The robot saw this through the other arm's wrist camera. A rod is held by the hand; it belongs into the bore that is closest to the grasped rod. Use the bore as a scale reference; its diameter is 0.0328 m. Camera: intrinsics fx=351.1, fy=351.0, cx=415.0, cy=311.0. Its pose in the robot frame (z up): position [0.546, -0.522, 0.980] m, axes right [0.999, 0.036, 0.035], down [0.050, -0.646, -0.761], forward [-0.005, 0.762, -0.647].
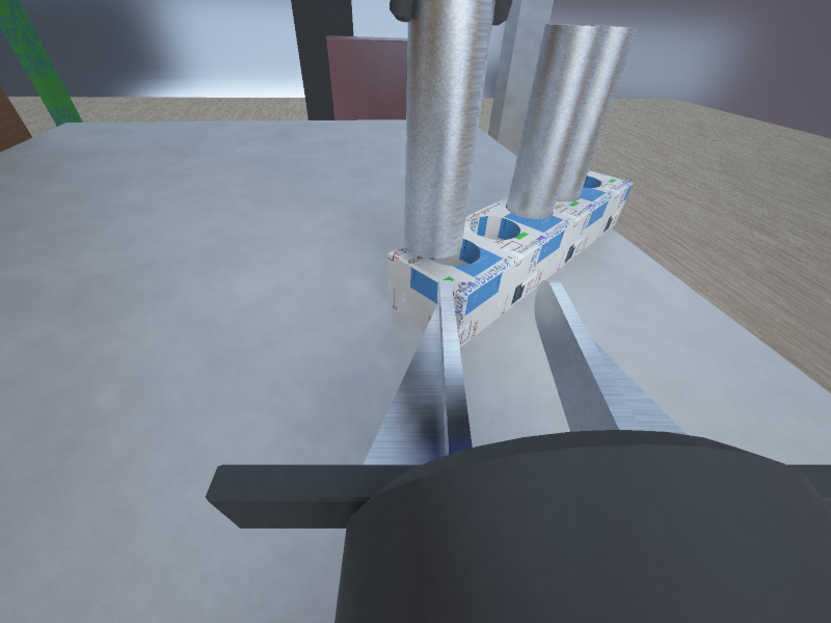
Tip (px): [433, 242]
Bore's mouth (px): [452, 250]
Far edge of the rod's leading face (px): [435, 229]
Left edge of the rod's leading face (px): [404, 240]
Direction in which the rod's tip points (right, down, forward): [-0.04, 0.76, 0.65]
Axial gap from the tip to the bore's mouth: 7.2 mm
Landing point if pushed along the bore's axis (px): [432, 254]
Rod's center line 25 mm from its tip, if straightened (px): [436, 198]

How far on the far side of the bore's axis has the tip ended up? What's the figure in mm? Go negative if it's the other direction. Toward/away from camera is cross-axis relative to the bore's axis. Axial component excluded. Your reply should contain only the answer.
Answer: -6.2

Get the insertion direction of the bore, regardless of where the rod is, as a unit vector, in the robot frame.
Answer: [0.00, 0.00, -1.00]

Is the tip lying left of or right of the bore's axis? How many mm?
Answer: 10.9 mm left

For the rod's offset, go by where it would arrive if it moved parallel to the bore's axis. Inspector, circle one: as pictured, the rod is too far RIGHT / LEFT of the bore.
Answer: Left

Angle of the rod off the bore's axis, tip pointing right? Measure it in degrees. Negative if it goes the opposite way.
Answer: 0.0

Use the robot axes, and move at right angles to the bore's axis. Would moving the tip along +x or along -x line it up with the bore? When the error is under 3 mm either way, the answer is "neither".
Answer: +x

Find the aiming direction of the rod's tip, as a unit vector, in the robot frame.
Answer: [0.00, 0.00, -1.00]

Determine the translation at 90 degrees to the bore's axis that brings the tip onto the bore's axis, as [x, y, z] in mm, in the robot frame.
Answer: [11.3, 5.4, 0.0]
